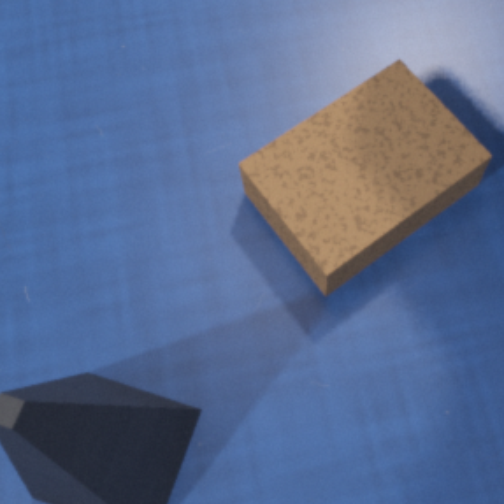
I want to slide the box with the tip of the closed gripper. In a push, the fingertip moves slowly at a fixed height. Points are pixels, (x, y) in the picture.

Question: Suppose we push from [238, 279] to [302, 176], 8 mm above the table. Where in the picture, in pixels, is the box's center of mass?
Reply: [363, 174]

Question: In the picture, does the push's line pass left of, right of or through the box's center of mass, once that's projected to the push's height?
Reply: Left of it

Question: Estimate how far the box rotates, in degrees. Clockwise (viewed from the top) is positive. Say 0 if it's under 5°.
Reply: 11
